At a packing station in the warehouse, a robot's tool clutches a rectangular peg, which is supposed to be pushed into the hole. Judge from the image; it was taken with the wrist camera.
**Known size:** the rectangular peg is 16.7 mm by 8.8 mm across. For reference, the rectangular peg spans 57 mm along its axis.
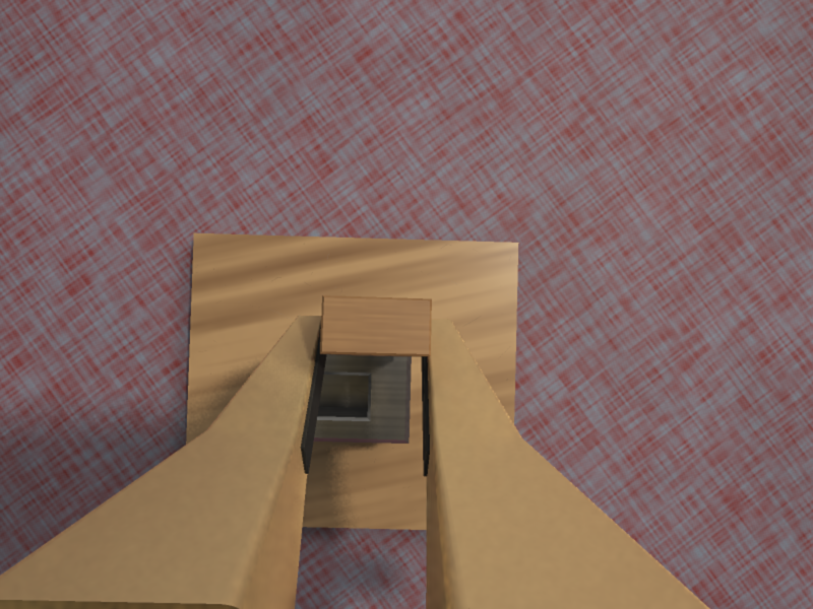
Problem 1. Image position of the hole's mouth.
x=331, y=396
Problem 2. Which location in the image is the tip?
x=370, y=338
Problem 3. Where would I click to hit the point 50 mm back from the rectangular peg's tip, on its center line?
x=375, y=328
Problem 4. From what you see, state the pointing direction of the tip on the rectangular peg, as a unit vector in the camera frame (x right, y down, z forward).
[-0.08, 0.09, 0.99]
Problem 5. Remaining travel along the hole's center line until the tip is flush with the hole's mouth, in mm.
Unclear when looking along the axis: roughly 0 to 16 mm. A look from the side would help.
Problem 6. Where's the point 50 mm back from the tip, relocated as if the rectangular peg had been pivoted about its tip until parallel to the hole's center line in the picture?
x=353, y=350
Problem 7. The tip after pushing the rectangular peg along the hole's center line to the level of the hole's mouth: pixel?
x=371, y=337
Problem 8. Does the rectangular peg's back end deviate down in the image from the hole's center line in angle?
no
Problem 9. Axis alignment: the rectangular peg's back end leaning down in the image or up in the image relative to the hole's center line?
up
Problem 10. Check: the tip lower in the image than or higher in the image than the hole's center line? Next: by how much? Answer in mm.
higher, 15 mm
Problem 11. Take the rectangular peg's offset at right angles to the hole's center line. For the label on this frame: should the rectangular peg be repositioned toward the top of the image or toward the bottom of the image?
Bottom
